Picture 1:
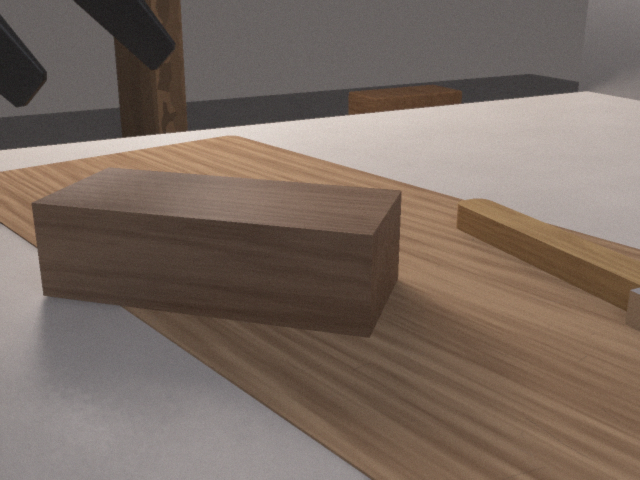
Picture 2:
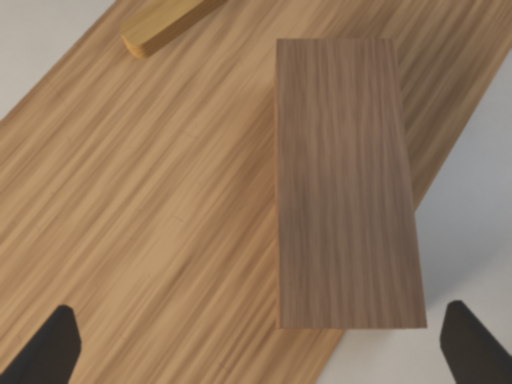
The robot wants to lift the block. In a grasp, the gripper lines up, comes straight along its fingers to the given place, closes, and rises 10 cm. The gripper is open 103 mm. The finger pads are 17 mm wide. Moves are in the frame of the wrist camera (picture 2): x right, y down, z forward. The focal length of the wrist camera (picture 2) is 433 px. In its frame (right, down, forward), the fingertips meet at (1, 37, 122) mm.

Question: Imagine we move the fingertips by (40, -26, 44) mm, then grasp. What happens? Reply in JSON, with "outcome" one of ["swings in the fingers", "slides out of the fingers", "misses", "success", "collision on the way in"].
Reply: {"outcome": "success"}
